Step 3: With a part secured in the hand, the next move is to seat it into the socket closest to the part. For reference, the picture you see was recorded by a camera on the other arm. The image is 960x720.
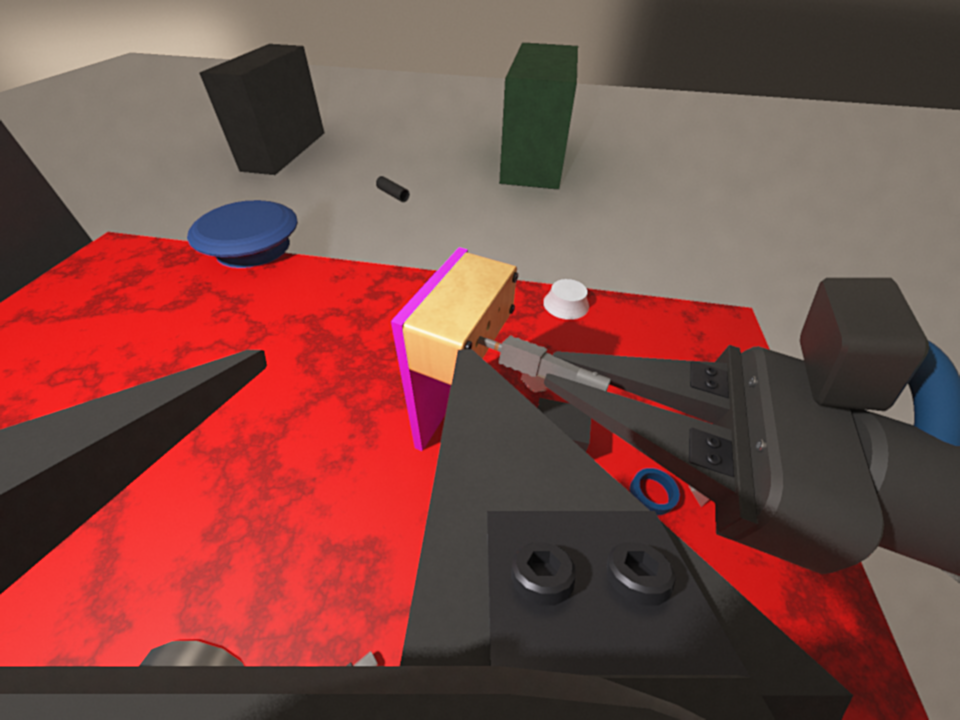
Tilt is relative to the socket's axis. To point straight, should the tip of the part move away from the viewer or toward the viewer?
toward
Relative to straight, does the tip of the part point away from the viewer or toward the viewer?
away
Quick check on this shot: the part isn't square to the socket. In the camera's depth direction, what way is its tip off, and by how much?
Away from the camera, 5°
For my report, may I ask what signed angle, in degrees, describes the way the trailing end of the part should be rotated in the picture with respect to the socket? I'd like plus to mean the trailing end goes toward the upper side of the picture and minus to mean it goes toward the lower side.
+2°
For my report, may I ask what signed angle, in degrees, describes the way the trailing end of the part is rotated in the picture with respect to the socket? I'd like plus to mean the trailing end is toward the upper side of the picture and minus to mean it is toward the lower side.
-2°
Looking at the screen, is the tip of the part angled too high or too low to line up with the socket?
Too high
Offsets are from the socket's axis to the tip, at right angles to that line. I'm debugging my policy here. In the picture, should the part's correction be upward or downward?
Downward
